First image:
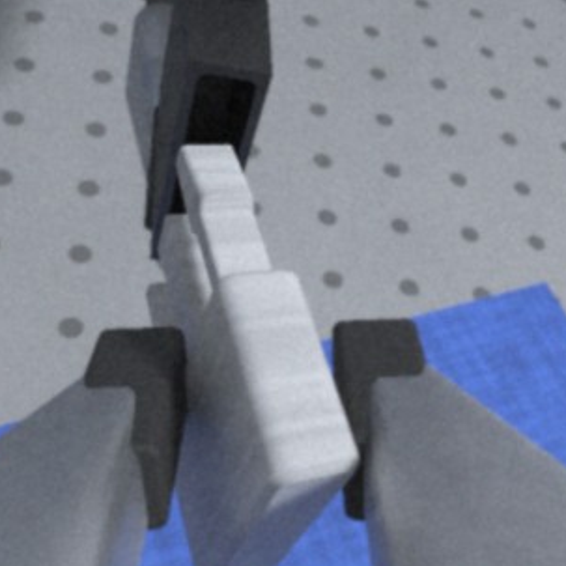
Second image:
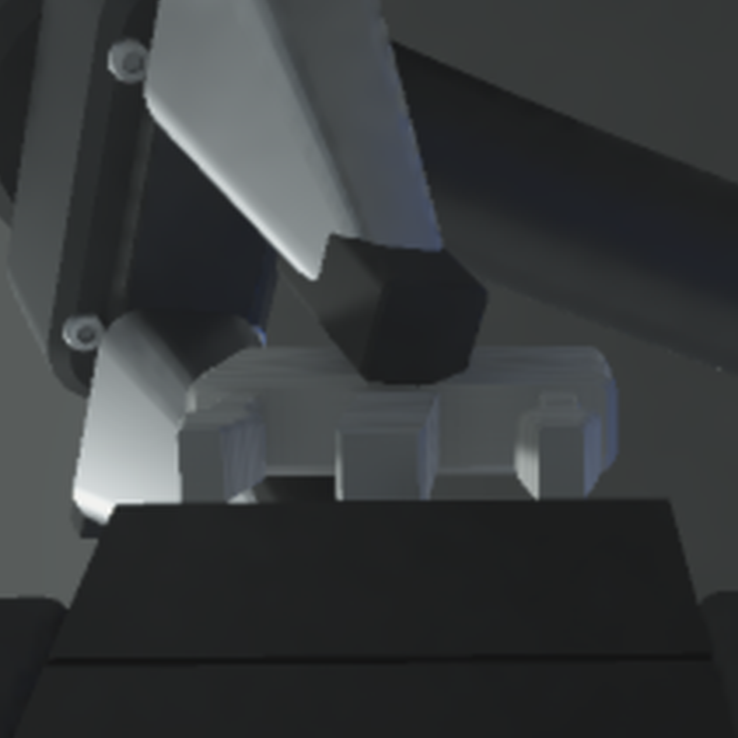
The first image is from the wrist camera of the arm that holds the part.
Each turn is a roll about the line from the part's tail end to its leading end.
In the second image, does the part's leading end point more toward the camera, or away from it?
toward
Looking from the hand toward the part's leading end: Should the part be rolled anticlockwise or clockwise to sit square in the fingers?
anticlockwise
